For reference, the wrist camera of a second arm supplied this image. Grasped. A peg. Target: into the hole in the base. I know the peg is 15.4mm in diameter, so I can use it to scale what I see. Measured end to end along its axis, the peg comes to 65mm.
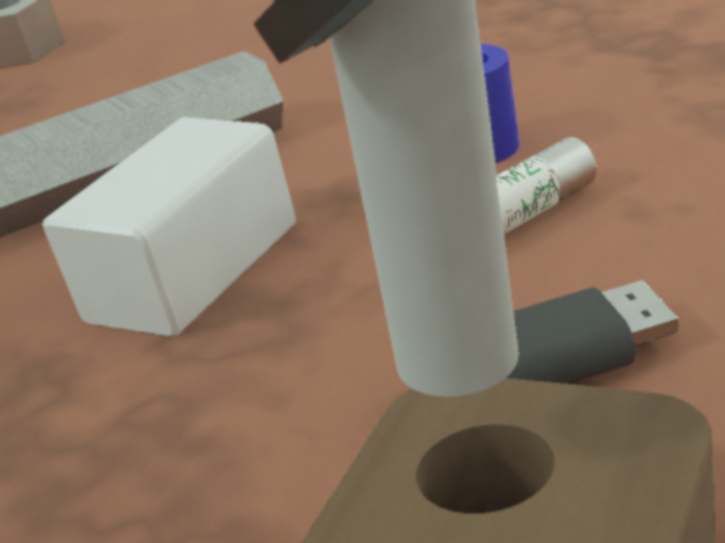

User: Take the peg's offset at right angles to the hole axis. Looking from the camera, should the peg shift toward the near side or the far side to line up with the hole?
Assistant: Near side
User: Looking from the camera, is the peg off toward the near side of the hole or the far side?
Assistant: Far side
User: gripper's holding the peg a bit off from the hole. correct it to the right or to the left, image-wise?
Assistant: to the right
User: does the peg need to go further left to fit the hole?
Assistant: no
